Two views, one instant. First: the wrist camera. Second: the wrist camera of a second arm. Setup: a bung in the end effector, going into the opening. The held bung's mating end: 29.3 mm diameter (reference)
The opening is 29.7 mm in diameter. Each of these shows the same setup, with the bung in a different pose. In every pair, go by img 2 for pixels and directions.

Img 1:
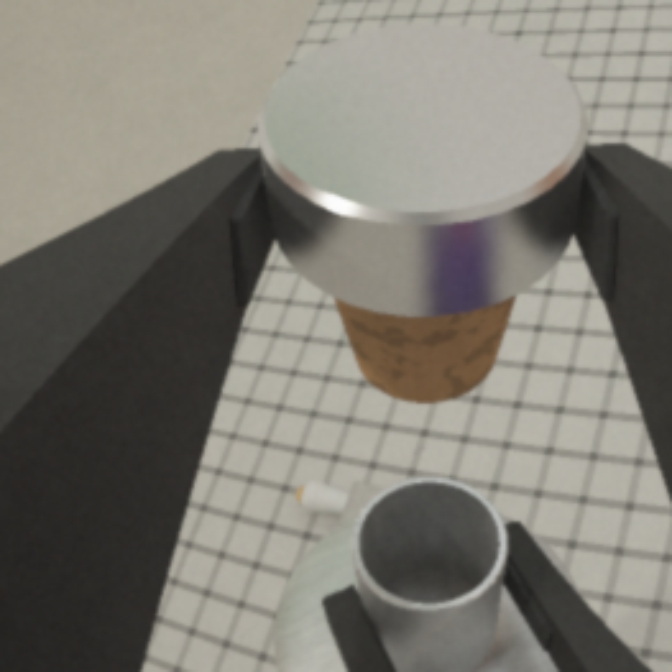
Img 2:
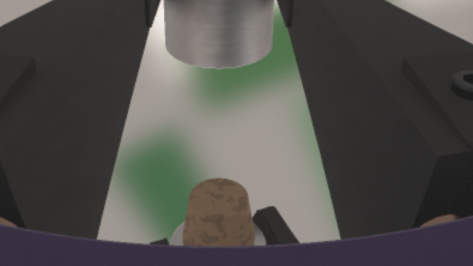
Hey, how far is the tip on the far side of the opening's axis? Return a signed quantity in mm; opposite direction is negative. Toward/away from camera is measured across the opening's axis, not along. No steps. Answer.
0.0
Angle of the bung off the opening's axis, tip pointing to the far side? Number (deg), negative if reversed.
0

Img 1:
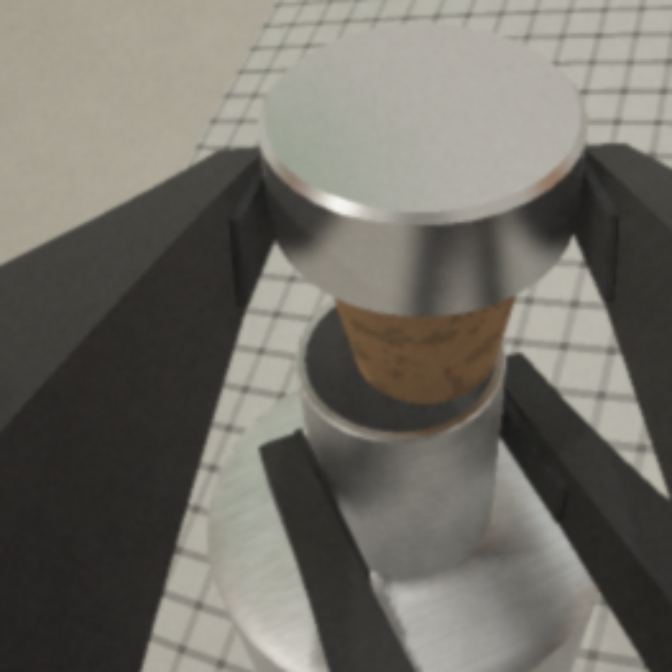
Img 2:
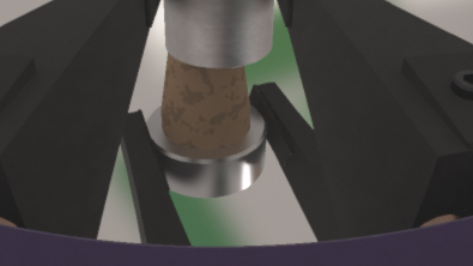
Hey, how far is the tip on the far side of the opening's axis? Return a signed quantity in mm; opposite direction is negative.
-0.3
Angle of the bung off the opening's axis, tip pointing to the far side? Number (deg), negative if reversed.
0
